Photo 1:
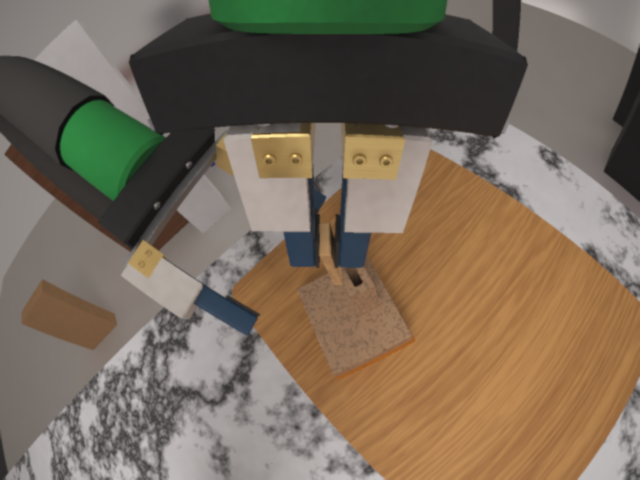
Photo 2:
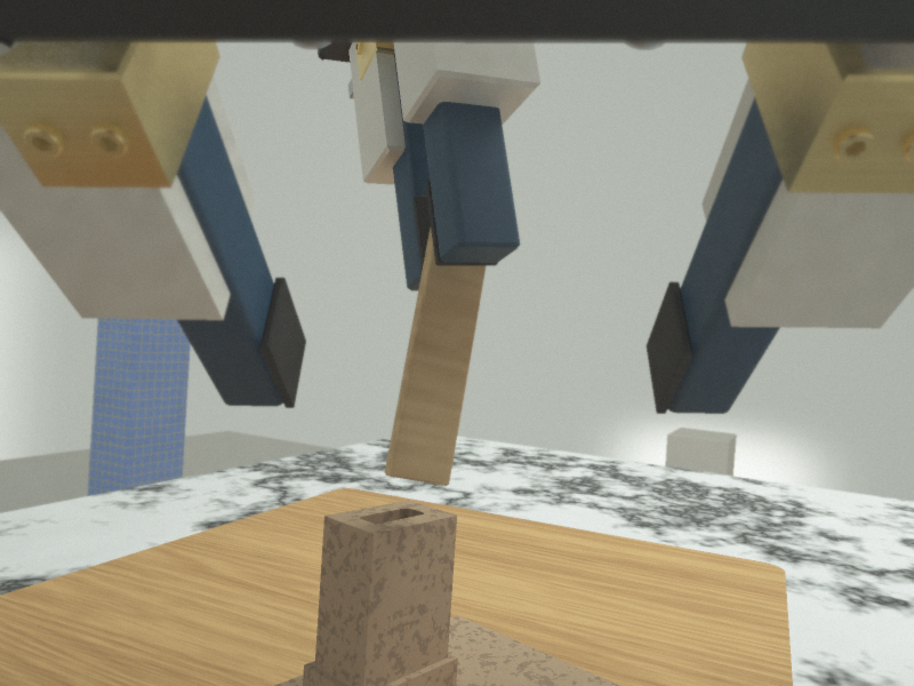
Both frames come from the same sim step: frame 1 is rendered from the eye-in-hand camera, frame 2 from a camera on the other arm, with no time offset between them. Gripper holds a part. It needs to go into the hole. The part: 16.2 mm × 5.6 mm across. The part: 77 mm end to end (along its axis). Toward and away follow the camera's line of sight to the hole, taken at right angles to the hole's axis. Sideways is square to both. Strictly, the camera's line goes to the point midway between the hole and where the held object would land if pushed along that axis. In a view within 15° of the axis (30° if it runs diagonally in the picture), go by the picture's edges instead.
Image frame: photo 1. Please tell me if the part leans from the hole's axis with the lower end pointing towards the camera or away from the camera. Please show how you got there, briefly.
If it were straight, the part would be seen about 26° from end-on
It's seen about 13° from end-on
Its tail end leans 26 - 13 = 13° towards the camera, so its lower end points away from the camera
So: Away
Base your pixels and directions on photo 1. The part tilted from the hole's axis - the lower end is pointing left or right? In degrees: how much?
3° left
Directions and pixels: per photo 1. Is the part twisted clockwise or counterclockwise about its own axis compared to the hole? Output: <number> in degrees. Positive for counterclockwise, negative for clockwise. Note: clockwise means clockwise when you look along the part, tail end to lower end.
-24
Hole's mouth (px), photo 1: [353, 275]
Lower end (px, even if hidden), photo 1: [337, 274]
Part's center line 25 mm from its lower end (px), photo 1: [334, 265]
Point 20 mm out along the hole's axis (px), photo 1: [348, 264]
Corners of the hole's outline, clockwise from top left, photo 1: [344, 268], [353, 263], [363, 282], [354, 287]
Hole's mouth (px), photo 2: [392, 515]
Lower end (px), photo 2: [416, 480]
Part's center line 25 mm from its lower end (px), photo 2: [433, 384]
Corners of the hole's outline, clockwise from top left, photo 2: [356, 517], [407, 507], [426, 513], [376, 524]
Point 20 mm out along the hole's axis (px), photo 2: [397, 440]
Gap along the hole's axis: 11.4 mm
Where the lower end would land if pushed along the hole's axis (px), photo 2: [413, 525]
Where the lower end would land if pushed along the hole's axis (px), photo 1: [341, 279]
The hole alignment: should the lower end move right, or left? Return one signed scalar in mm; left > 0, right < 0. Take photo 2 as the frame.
5.6
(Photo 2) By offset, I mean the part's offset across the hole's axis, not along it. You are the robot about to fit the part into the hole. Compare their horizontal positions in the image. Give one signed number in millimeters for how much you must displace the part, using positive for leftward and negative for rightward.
+5.6 mm
